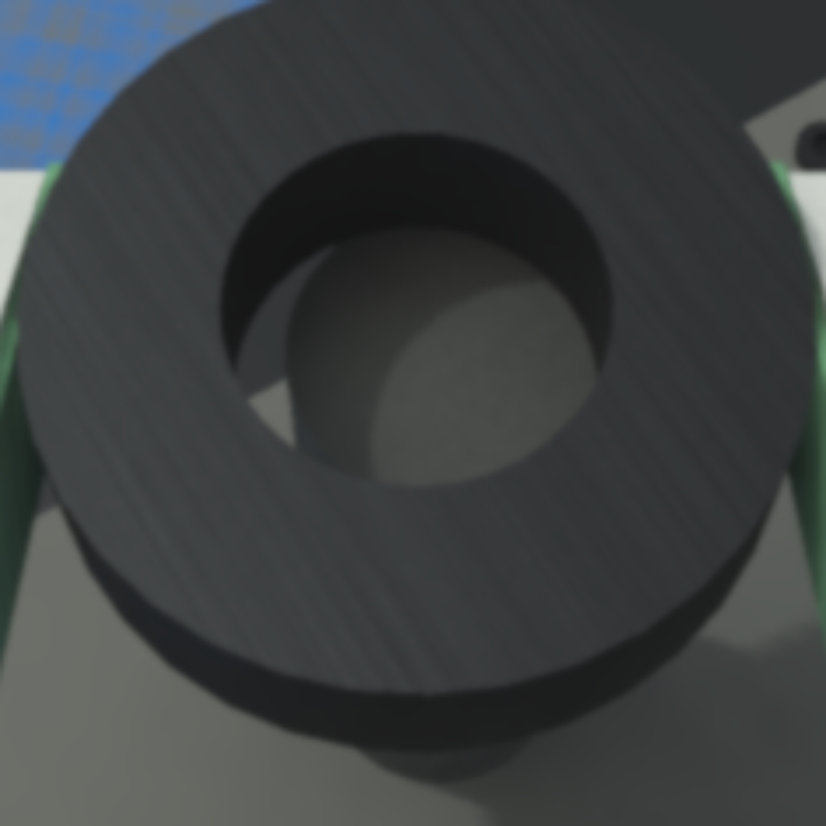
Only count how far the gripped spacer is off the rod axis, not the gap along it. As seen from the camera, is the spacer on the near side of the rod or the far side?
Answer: near
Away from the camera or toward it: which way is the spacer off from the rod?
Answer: toward
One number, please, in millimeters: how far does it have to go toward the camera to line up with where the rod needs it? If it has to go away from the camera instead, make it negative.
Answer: -3 mm
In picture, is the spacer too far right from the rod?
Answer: No
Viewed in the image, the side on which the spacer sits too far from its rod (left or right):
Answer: Left
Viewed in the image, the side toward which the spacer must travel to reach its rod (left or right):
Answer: Right
